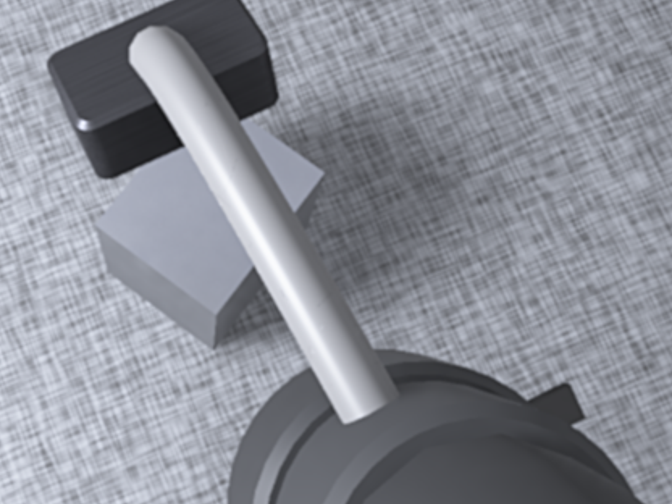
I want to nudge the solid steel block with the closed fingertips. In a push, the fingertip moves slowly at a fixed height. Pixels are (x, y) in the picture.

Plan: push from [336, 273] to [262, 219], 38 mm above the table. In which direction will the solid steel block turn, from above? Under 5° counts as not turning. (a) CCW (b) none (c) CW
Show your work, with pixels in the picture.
In the picture, it goes mostly left.
The center of mass is at [209, 225].
The push's line passes above the center of mass.
Pushing left, above the center of mass, turns it counterclockwise.
Answer: a
